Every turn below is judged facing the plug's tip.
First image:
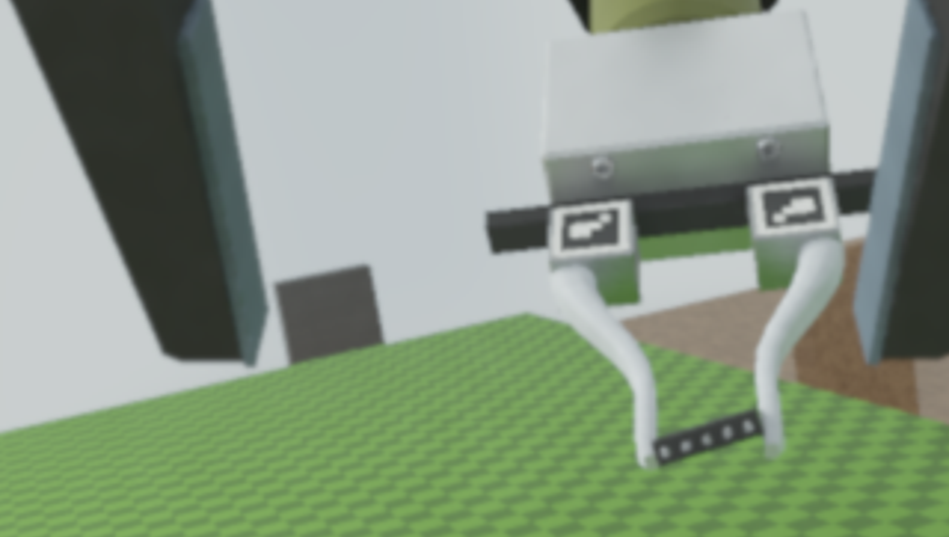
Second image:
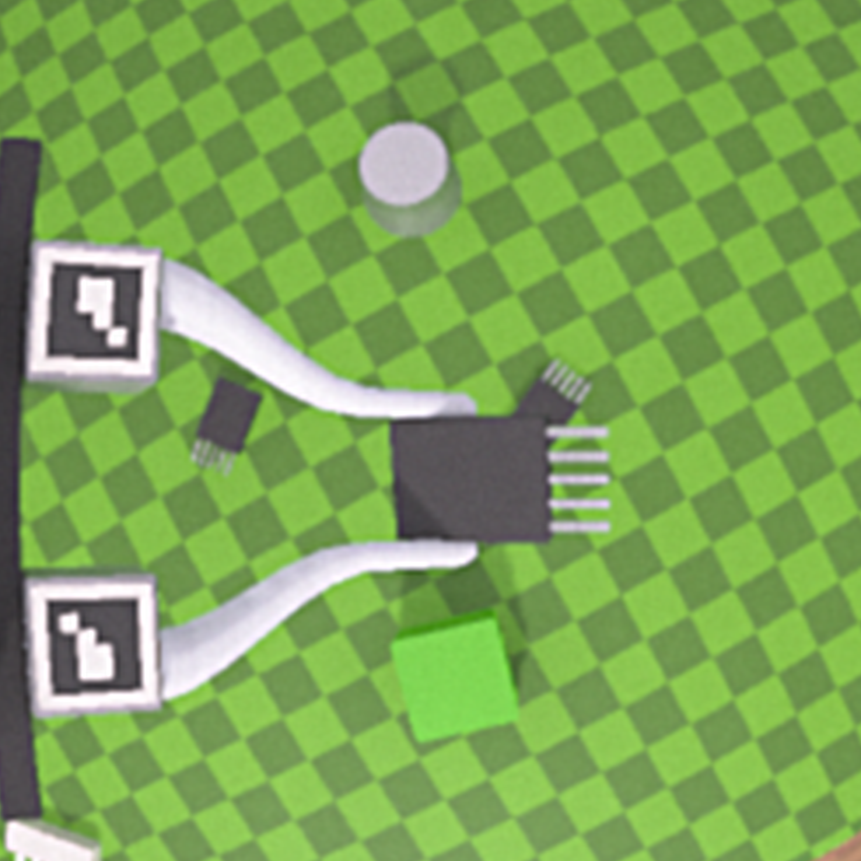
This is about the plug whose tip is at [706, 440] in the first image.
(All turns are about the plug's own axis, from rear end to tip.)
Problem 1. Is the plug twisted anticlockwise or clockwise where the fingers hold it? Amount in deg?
12° anticlockwise
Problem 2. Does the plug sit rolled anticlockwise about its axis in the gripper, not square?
Yes
